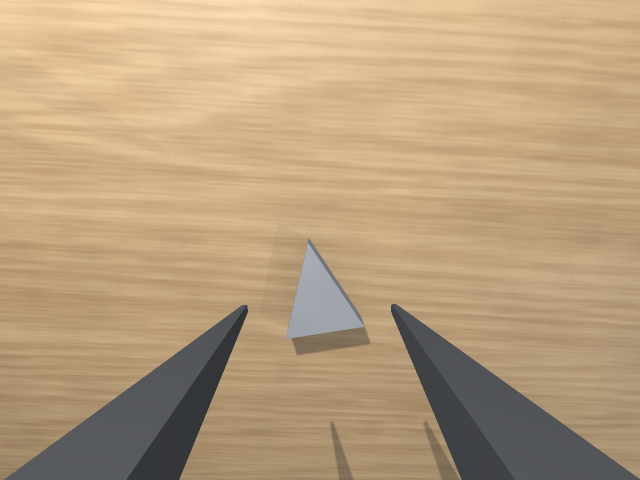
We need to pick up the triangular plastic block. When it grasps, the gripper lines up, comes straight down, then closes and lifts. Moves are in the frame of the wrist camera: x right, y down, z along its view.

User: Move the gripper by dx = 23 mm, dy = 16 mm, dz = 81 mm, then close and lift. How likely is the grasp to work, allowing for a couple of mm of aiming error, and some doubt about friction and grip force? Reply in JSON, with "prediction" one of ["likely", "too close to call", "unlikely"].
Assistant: {"prediction": "unlikely"}
